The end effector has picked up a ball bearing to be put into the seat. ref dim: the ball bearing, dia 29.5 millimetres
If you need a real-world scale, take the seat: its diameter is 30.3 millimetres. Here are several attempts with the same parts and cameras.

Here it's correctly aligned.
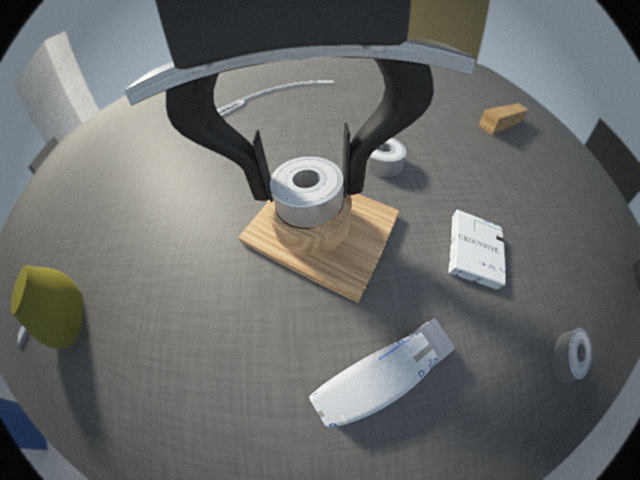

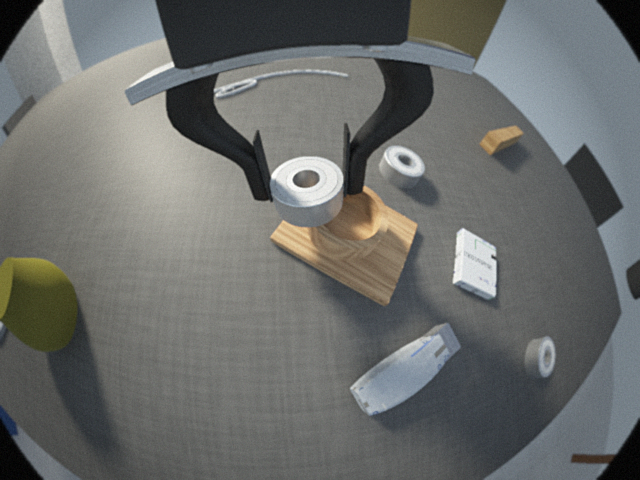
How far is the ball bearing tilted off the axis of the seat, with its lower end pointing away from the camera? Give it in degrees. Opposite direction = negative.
-2
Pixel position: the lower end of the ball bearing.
(308, 200)
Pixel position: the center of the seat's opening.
(350, 211)
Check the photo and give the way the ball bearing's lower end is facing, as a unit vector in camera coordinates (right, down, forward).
[0.04, 0.53, 0.84]

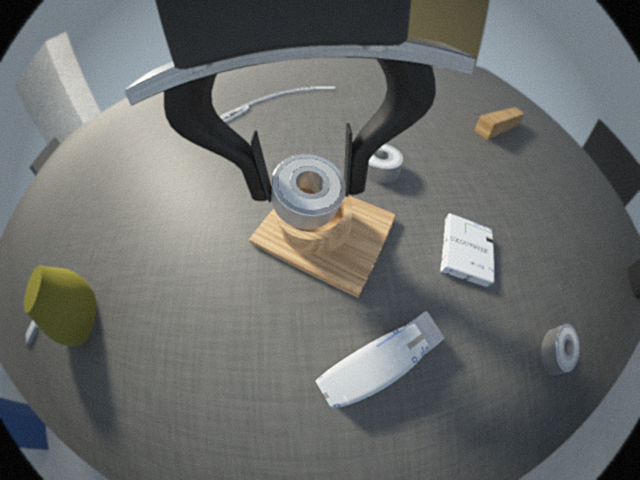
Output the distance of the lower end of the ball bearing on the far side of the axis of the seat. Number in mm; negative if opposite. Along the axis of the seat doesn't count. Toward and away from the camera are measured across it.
-4.3
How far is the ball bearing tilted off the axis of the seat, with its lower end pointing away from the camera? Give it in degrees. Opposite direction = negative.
13
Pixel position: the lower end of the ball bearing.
(305, 198)
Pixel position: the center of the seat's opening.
(314, 206)
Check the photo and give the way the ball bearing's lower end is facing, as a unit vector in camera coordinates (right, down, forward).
[-0.20, 0.35, 0.91]

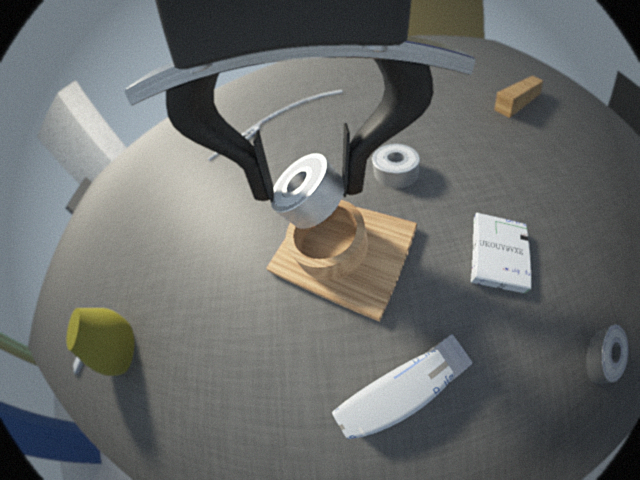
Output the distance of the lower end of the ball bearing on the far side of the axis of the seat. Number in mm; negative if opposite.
6.8
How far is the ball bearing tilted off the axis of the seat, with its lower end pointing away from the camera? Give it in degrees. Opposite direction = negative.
-8
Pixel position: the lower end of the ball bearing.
(315, 198)
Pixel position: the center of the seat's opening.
(324, 229)
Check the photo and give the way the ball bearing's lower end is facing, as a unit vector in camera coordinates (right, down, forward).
[0.59, 0.46, 0.66]

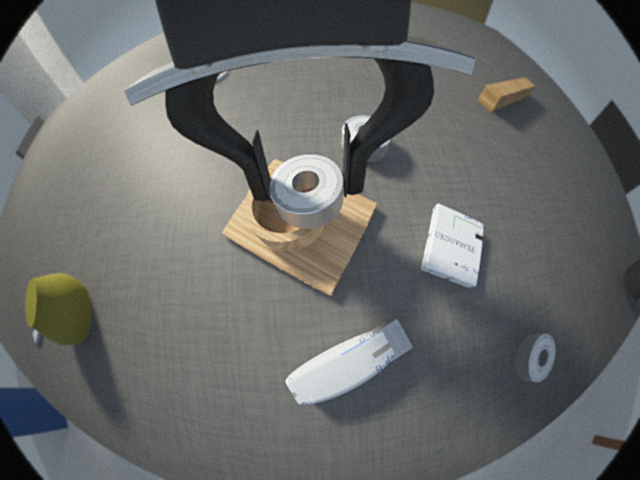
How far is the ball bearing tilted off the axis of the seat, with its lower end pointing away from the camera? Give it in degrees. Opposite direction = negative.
-5
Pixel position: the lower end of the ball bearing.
(309, 198)
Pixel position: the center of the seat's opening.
(283, 201)
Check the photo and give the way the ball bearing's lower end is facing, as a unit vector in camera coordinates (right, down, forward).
[0.09, 0.39, 0.92]

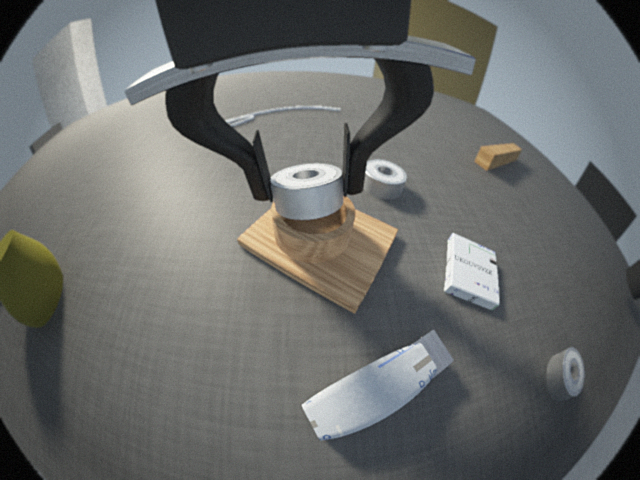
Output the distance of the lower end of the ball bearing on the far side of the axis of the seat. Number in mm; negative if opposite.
-0.5
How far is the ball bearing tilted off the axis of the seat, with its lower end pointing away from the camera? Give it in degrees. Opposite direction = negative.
-14
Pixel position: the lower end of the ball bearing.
(309, 202)
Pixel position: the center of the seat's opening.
(313, 208)
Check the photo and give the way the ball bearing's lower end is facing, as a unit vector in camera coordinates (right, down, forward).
[0.08, 0.81, 0.58]

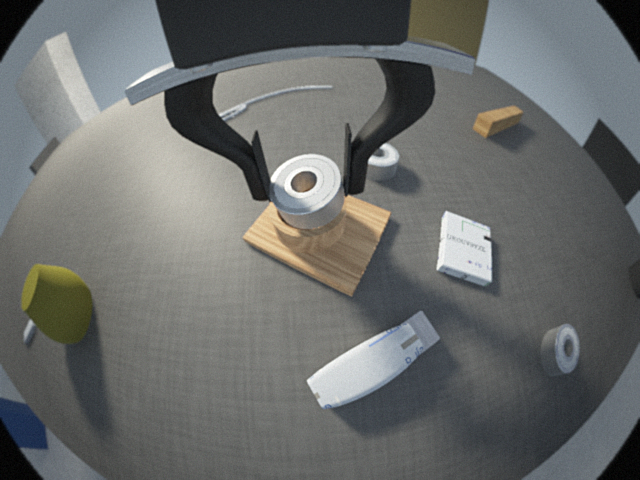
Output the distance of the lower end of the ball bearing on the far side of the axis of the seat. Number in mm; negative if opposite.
-5.1
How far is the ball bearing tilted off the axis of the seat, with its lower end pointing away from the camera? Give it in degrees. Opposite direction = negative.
8
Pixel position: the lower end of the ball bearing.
(311, 198)
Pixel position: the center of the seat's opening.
(307, 204)
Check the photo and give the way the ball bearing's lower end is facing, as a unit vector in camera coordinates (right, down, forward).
[0.20, 0.38, 0.90]

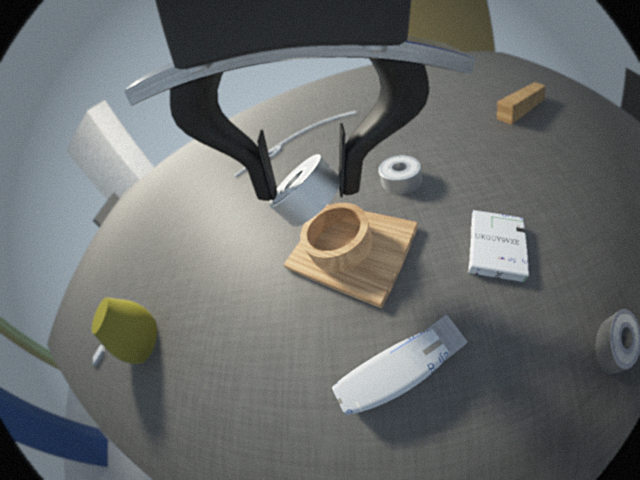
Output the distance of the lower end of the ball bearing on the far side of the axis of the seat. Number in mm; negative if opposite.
-7.2
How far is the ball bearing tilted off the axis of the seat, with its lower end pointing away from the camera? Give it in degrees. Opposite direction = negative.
-16
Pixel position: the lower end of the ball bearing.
(314, 199)
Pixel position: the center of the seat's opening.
(332, 227)
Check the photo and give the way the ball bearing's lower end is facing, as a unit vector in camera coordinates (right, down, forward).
[0.67, 0.60, 0.44]
